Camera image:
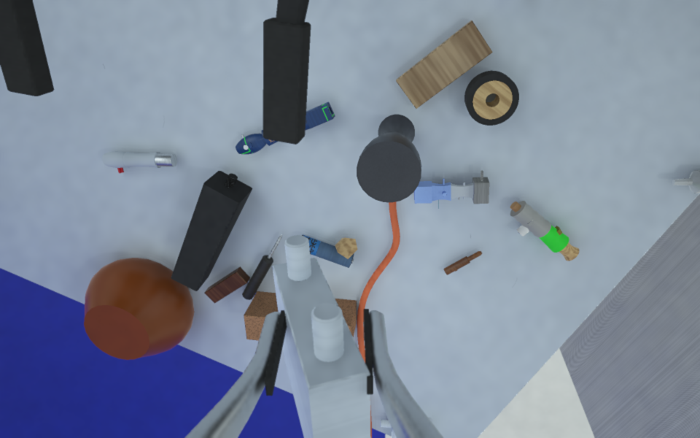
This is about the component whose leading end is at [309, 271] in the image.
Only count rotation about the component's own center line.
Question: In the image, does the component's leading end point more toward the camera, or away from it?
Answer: toward
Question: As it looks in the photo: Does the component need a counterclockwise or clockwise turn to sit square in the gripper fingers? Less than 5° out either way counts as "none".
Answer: clockwise
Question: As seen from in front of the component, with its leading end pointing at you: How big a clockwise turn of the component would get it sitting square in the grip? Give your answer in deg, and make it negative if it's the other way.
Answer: 17
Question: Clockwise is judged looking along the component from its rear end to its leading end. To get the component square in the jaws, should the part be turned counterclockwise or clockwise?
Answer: counterclockwise
